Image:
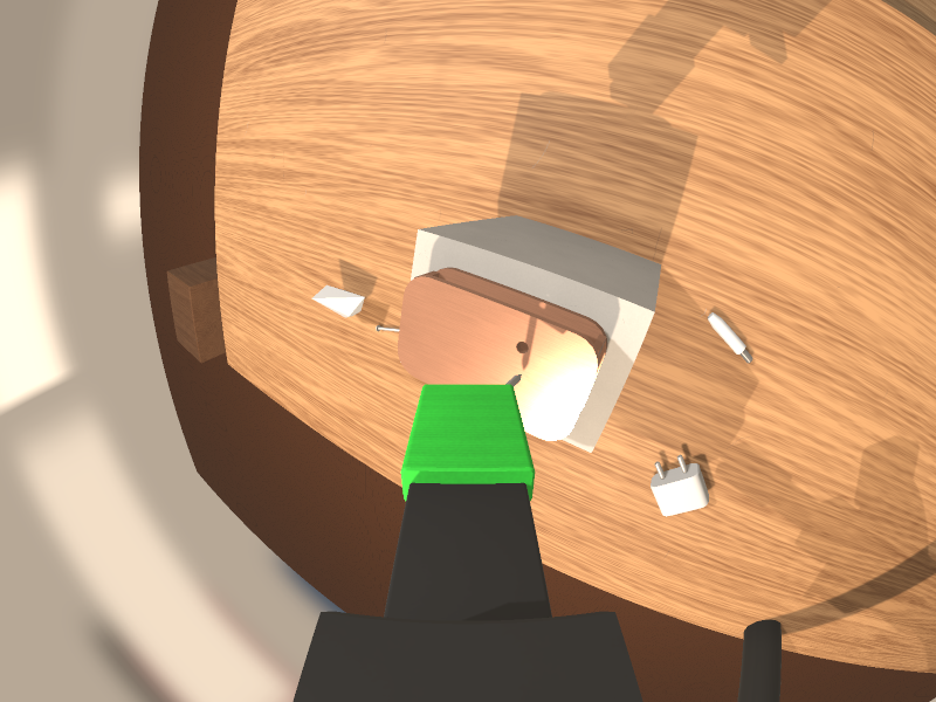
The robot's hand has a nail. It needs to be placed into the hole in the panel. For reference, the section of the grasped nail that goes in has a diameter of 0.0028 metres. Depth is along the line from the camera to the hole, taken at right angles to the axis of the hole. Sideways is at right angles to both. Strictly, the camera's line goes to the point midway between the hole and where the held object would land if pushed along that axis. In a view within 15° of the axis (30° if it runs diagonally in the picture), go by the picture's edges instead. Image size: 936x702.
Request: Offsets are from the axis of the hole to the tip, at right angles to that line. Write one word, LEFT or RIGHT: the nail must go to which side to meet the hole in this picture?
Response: LEFT

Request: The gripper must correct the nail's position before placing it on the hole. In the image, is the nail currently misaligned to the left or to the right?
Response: To the right

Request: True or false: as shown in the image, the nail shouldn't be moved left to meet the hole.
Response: False

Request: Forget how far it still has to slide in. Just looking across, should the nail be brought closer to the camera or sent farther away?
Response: closer

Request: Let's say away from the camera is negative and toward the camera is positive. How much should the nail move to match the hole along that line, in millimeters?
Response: +7.6 mm
